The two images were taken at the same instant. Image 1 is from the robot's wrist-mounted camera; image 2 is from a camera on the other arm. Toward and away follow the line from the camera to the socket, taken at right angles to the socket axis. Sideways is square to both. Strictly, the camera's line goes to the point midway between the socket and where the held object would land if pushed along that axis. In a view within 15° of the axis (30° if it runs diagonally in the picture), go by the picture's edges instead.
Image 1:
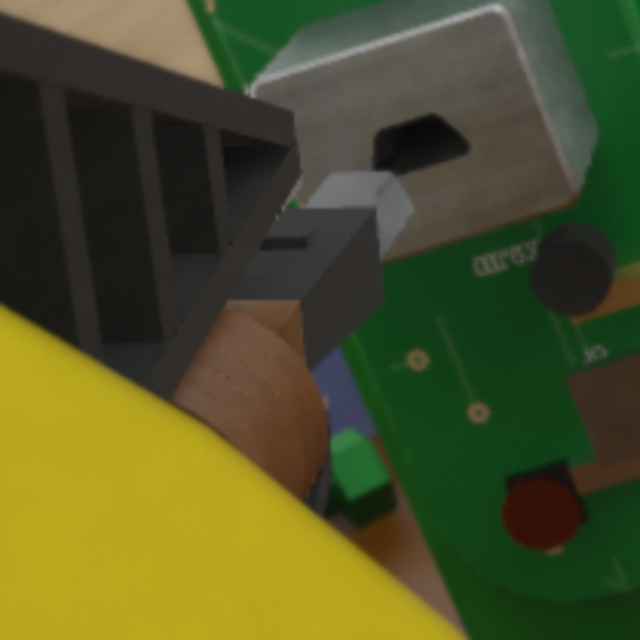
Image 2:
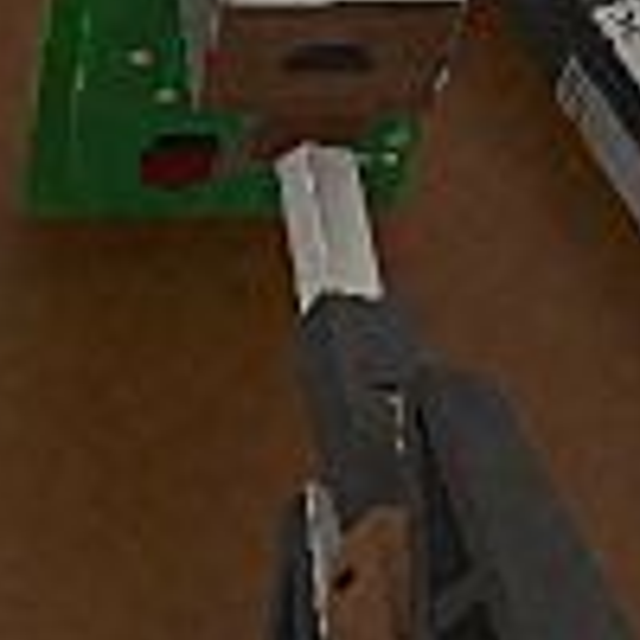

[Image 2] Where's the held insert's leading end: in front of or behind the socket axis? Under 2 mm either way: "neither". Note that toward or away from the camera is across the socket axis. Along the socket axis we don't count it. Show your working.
Image 2: tip at [322, 158], socket at [329, 59]
Image 1: tip at [364, 191], socket at [415, 144]
Let g be the gap along the axis, d the offset away from image 2's camera, and s the offset to the right in image 2
s ≈ -2.0 mm
In image 2 it looks 7.5 mm out along the axis: 0.82 g + 0.57 d = 7.5
In image 1 it looks -1.4 mm across the axis (right is positive): 0.91 d + 0.42 s = -1.4
Solving: g = 9.6 mm, d = -0.6 mm
Final answer: neither

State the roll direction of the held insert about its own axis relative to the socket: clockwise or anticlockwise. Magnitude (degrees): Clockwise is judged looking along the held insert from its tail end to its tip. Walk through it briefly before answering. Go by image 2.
Across its tip, its midline runs from [283, 151] to [360, 165]
Matched to the socket, that would run from [279, 158] to [364, 157]
So it's rolled about 17° clockwise
Final answer: clockwise, 17°

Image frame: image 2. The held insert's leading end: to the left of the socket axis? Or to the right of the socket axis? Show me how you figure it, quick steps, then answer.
Tip at [322, 158], socket at [329, 59]
Gap along the axis ≈ 9.6 mm
Pushed straight in, it lands at [304, 59]
Its miss has a component of 24.3 px to the left
Scale that way ≈ 12.37 px/mm
Offset = 24.3 / 12.37 = 2.0 mm
Final answer: left

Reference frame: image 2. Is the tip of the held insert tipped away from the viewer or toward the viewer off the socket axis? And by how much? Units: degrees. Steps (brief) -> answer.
If it were straight, the held insert would be seen about 57° from end-on
It's seen about 55° from end-on
Its tail end leans 57 - 55 = 2° toward the viewer, so its tip points away from the viewer
Final answer: away, 2°
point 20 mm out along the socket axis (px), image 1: [363, 232]
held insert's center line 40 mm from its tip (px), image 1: [214, 392]
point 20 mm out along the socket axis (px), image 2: [368, 272]
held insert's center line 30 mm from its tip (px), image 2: [385, 498]
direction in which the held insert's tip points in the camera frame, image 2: [-0.07, -0.72, 0.69]
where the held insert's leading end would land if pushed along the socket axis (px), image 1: [389, 151]

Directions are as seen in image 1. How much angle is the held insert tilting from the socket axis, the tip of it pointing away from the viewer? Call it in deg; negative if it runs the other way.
1

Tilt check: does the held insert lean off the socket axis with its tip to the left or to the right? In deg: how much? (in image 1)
right, 2°
